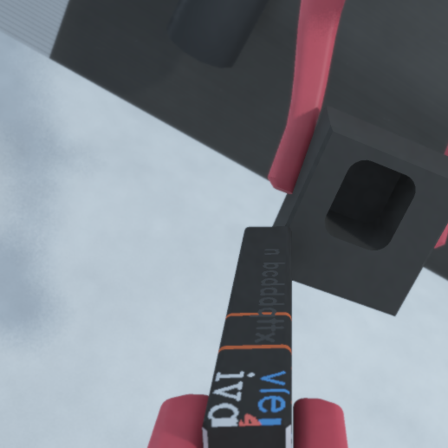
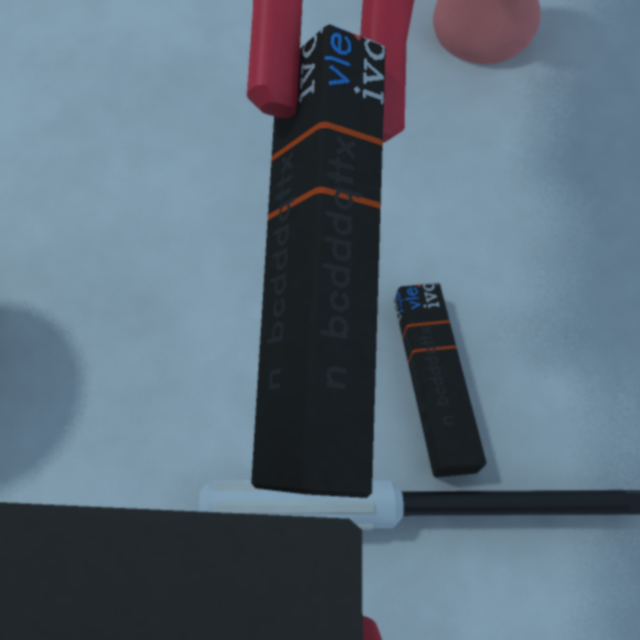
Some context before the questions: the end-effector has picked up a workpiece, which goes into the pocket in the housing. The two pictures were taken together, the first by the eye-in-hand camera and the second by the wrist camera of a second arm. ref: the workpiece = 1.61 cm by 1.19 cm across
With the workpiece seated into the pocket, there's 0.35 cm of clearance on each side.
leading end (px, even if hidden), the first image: (268, 254)
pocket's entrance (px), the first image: (369, 206)
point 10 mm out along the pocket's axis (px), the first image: (374, 223)
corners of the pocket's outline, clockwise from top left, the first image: (355, 154), (422, 181), (383, 255), (318, 231)
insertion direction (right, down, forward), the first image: [-0.05, -0.37, 0.93]
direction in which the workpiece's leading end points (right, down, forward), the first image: [-0.06, -0.30, 0.95]
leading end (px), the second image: (308, 493)
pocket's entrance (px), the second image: (173, 511)
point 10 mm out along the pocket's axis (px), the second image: (178, 424)
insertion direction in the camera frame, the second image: [-0.04, 0.97, -0.25]
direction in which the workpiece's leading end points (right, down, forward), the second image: [-0.07, 0.98, -0.19]
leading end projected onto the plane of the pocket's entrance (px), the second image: (308, 518)
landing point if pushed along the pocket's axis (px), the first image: (269, 247)

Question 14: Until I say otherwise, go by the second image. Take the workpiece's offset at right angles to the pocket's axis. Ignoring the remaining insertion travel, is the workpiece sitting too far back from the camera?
Yes.

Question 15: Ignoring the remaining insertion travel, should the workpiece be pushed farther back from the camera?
No.

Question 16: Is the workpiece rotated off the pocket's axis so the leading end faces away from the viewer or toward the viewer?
away

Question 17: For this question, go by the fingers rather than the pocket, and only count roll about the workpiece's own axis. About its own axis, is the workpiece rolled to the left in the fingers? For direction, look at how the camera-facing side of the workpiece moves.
no

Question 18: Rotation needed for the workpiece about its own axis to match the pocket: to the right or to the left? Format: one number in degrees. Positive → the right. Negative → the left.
-22.8

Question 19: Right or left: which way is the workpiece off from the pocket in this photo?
It's off to the right.
